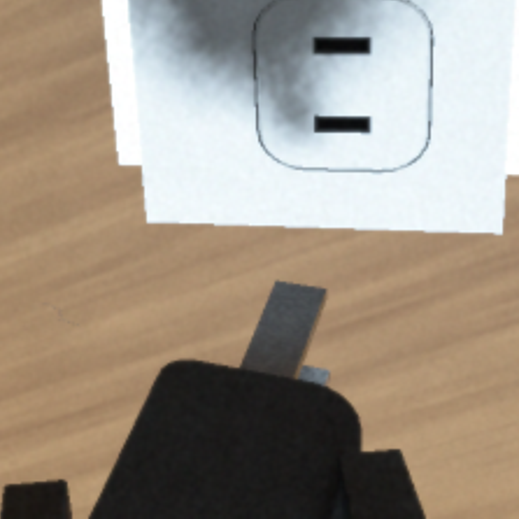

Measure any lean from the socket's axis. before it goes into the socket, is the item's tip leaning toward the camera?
no
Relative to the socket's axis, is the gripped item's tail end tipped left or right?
Left
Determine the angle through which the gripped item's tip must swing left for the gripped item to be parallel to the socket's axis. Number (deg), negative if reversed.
12
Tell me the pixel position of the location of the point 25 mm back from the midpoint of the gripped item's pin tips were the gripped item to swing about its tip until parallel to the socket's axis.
(296, 492)
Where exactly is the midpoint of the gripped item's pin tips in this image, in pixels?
(303, 328)
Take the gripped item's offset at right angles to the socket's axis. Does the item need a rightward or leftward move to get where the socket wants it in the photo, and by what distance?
Rightward, 4 mm
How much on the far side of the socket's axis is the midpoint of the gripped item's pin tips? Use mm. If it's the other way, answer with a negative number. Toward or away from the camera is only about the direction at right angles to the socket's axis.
18
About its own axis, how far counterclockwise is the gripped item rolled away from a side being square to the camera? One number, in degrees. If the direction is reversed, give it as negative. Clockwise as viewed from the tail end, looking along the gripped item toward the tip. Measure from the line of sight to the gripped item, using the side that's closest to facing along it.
18
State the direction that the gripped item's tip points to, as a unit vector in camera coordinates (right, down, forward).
[0.37, -0.44, 0.82]
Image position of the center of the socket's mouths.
(342, 85)
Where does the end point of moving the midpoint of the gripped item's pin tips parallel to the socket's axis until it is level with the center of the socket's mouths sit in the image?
(310, 188)
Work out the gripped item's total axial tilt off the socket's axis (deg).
13°
